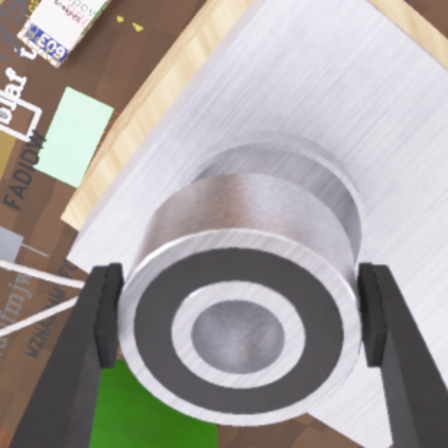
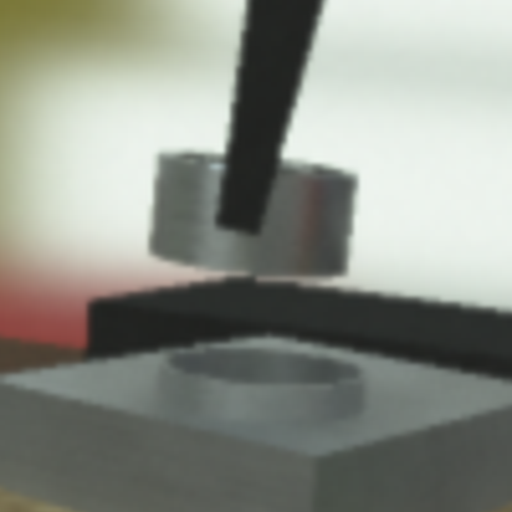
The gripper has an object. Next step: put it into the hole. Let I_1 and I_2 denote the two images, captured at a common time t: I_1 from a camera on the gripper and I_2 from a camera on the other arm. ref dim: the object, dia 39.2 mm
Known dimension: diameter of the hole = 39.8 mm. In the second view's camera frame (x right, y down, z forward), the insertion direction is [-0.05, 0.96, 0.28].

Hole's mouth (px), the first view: [266, 238]
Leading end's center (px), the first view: [244, 272]
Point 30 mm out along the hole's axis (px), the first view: [268, 318]
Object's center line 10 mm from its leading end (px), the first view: [241, 304]
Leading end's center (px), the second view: [248, 260]
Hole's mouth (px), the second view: [263, 365]
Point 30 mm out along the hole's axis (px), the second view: [272, 217]
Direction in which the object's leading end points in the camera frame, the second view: [-0.09, 0.94, 0.32]
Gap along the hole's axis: 21.5 mm
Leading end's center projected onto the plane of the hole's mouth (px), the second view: [242, 368]
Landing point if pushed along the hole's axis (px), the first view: [246, 220]
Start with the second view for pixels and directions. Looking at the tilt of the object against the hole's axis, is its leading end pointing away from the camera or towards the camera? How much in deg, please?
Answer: 2 degrees away
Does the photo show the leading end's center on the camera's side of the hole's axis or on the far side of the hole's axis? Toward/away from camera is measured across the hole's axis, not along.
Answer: Camera's side
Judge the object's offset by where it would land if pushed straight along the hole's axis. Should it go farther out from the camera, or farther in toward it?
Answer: Farther out from the camera, 4.3 mm.
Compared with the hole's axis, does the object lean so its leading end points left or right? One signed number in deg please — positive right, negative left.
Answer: -3
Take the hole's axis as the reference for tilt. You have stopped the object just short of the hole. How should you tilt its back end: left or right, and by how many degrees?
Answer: Left, 3°
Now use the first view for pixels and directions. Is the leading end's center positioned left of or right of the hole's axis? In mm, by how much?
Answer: 4.2 mm left
